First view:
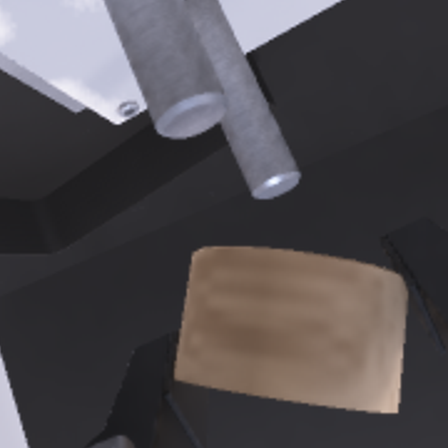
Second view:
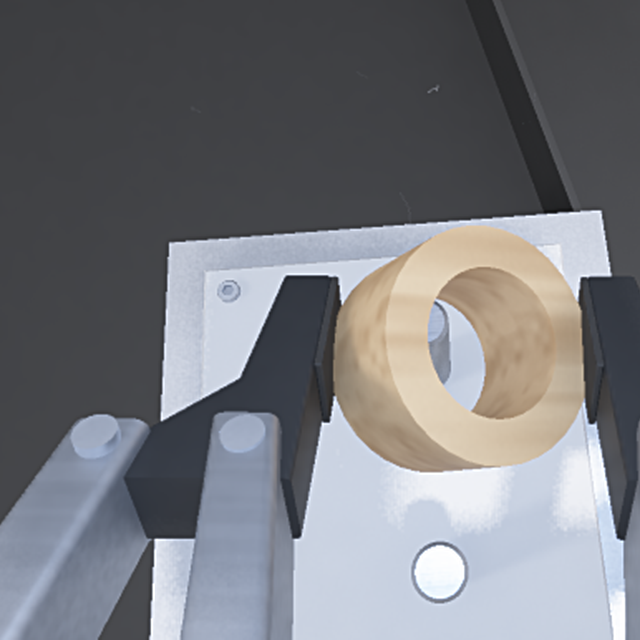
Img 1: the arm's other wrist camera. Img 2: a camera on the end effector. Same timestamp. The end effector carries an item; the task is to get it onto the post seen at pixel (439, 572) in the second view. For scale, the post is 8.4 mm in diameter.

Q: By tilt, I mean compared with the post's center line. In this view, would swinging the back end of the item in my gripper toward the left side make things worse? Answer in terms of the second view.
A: No
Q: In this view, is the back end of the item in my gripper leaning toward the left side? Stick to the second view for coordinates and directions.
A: No
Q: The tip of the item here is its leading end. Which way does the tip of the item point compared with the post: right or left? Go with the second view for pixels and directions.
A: Left
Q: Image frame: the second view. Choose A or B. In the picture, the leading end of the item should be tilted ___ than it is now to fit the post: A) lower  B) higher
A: A
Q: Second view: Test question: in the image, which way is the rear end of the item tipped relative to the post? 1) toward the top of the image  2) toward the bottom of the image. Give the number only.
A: 2
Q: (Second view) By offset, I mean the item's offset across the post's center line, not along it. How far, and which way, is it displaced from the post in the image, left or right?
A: 2 mm left
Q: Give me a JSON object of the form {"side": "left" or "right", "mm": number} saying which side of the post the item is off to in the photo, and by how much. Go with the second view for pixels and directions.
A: {"side": "left", "mm": 2}
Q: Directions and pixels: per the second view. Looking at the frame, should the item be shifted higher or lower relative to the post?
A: Lower
